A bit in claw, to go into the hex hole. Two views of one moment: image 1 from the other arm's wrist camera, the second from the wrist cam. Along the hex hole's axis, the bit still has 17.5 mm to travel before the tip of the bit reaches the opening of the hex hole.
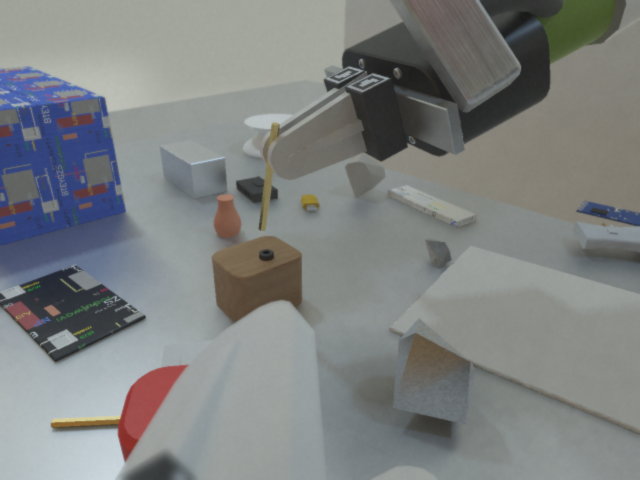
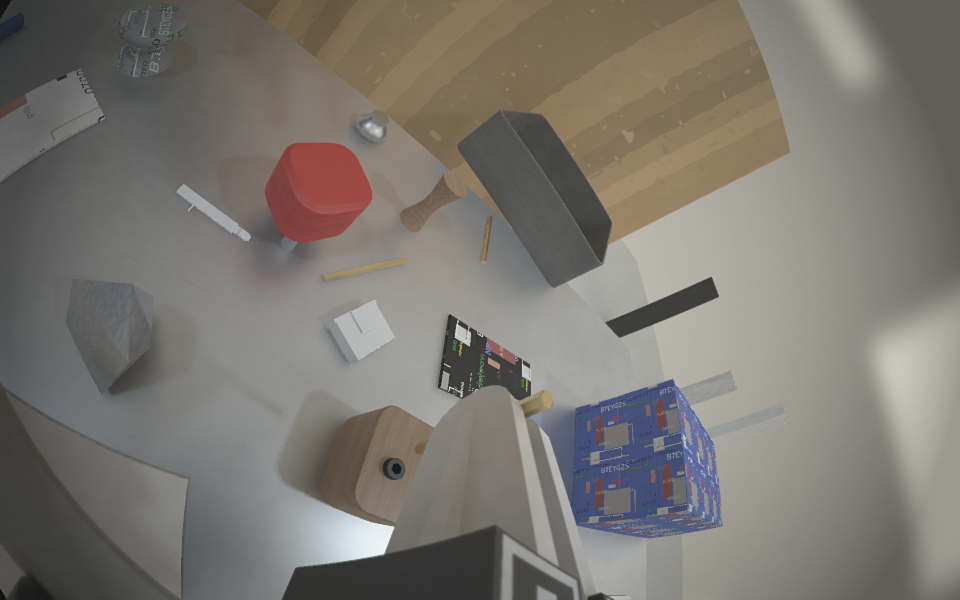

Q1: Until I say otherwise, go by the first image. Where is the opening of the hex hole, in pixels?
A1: (266, 252)

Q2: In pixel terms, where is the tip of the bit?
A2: (262, 229)

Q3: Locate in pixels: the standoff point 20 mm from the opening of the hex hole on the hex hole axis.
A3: (264, 220)

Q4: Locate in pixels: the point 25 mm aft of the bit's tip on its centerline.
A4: (267, 190)

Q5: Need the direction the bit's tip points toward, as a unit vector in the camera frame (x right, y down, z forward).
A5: [-0.17, 0.79, 0.59]

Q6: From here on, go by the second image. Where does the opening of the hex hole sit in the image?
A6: (396, 468)

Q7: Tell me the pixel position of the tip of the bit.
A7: (419, 449)

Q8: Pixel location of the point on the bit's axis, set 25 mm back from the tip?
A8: (456, 436)

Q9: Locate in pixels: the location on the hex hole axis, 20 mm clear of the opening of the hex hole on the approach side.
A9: (430, 466)

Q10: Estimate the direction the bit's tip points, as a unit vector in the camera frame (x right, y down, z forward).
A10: [-0.56, 0.48, 0.67]

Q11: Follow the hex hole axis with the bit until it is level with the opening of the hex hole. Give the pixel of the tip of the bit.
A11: (391, 453)

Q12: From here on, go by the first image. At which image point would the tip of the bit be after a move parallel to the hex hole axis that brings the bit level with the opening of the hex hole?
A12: (263, 257)

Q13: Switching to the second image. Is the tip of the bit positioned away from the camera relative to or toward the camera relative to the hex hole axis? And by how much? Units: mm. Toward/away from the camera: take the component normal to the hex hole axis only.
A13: toward, 2 mm

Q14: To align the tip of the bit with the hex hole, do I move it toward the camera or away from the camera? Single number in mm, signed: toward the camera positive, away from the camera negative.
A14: -2

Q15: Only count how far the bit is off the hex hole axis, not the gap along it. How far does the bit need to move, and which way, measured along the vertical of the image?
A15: 6 mm toward the bottom

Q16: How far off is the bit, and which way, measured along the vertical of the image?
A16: 6 mm toward the top

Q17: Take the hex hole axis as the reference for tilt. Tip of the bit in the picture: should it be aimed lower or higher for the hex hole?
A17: higher

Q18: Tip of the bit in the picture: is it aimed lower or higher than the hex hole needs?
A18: lower

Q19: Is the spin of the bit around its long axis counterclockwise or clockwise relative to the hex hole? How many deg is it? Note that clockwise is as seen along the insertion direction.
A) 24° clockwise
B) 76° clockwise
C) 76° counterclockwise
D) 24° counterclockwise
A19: A

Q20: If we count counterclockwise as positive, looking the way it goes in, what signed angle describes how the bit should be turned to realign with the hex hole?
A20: 24°

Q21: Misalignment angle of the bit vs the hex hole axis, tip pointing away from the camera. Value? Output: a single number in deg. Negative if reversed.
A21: 12

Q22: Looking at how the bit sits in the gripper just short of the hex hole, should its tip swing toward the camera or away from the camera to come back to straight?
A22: Its tip should swing 12° toward the camera.

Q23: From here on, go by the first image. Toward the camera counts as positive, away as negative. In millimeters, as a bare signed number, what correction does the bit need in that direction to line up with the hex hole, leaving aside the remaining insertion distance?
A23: -6

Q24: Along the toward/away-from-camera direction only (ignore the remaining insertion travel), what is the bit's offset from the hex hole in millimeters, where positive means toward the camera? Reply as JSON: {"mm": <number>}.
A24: {"mm": 6}
